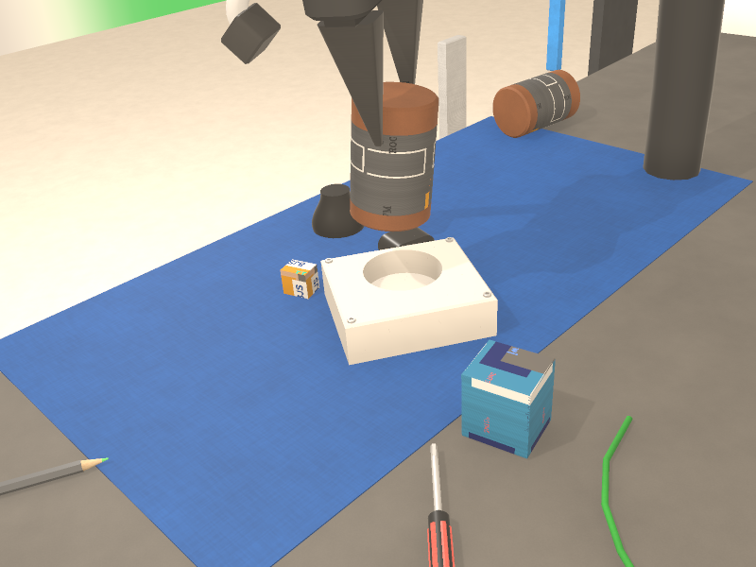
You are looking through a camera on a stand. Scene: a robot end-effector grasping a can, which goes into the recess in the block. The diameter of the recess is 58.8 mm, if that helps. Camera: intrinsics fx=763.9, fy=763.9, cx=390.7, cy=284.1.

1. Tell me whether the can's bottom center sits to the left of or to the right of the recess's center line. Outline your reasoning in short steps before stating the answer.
Bottom at (390, 214), recess at (402, 269)
Gap along the axis ≈ 44.5 mm
Pushed straight in, it lands at (393, 267)
Its miss has a component of 9.1 px to the left
Scale that way ≈ 1.35 px/mm
Offset = 9.1 / 1.35 = 6.7 mm
Answer: Left
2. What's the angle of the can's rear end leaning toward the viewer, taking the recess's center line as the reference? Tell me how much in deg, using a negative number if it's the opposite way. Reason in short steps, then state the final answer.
If it were straight, the can would be seen about 64° from end-on
It's seen about 63° from end-on
Its rear end leans 64 - 63 = 1° toward the viewer, so its bottom points away from the viewer
Answer: 1
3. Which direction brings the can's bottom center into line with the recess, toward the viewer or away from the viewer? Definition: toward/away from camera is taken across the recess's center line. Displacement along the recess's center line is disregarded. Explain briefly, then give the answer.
Bottom at (390, 214), recess at (402, 269)
Gap along the axis ≈ 44.5 mm
Pushed straight in, it lands at (393, 267)
Its miss has a component of 2.0 px away from the viewer
Scale that way ≈ 0.69 px/mm
Offset = 2.0 / 0.69 = 2.9 mm
Answer: Toward
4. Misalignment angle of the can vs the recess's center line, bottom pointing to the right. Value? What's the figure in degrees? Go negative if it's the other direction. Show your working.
Bottom at (390, 214)
50 mm back along its center line: (393, 147)
If it were straight, that would be at (385, 147)
The difference has a component of 7.2 px to the right
At about 1.48 px/mm, that's 7.2 / 1.48 = 4.9 mm
Its rear end leans asin(4.9 / 50) = 6° that way, so its bottom points to the left
Answer: -6
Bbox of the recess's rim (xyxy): [363, 249, 442, 290]
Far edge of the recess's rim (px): (401, 250)
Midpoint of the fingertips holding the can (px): (395, 122)
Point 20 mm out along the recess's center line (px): (401, 245)
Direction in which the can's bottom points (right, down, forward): [-0.04, 0.85, 0.53]
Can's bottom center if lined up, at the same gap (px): (399, 215)
